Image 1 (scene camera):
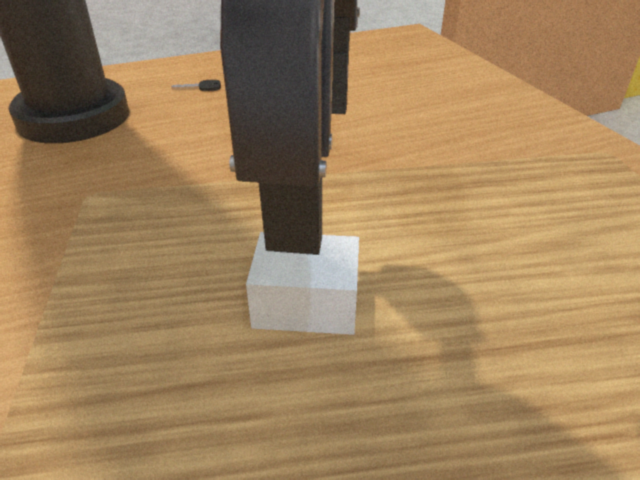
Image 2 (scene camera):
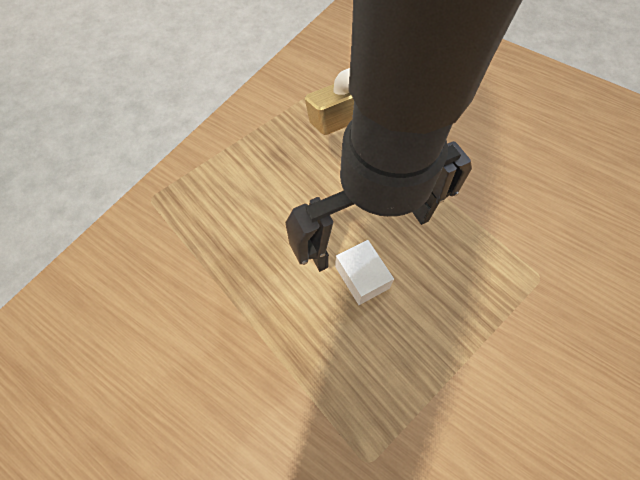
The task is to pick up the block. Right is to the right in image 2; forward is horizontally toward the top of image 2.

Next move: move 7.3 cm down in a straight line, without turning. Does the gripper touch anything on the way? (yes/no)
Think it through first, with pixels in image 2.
Path of the gripper's tip: (370, 238) to (363, 268)
Height above the table: 8.5 cm to 1.2 cm
Nothing is in the way.
Answer: no
